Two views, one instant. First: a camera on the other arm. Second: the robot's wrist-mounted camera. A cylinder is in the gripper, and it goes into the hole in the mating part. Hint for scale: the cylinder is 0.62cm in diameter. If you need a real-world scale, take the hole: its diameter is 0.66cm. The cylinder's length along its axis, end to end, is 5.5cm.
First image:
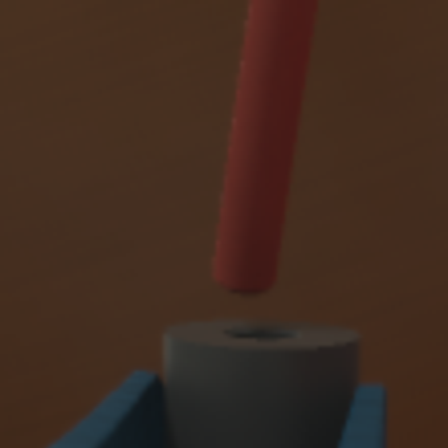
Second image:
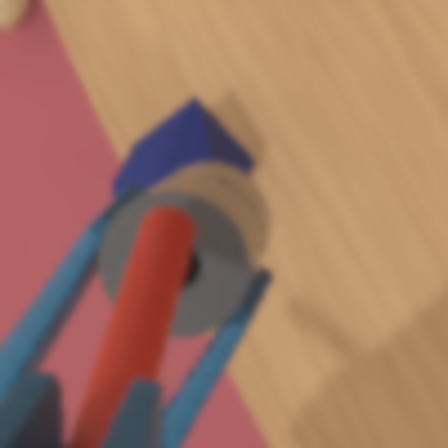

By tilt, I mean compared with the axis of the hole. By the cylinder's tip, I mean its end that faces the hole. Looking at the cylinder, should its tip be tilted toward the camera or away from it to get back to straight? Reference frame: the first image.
toward
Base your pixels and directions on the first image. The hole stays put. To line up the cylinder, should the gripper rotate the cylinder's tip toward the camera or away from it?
Rotate the tip 19° toward the camera.
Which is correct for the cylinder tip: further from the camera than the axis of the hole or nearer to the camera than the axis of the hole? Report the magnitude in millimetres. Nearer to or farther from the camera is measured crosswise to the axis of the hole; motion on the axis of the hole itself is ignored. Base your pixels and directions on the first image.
Further, 5 mm
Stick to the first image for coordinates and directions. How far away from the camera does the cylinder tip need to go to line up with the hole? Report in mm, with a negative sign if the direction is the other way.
-5
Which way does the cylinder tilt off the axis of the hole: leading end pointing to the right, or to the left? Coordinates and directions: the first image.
Left
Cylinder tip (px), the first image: (243, 284)
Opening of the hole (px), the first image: (262, 333)
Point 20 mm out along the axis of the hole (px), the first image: (263, 122)
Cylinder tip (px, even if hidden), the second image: (169, 226)
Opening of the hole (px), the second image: (173, 265)
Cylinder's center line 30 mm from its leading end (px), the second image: (127, 367)
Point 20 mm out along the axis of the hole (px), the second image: (146, 296)
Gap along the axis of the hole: 4 mm
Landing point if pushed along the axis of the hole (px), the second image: (173, 221)
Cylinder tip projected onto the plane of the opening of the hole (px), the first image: (243, 325)
